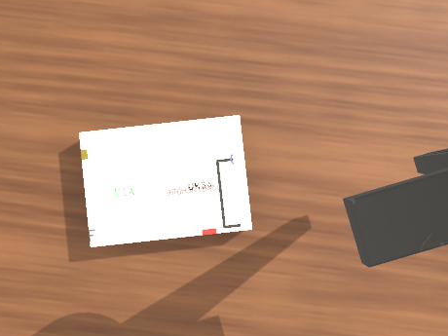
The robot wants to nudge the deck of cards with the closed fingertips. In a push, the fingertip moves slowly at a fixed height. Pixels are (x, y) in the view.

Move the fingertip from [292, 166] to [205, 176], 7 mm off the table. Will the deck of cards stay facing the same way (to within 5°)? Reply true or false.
true
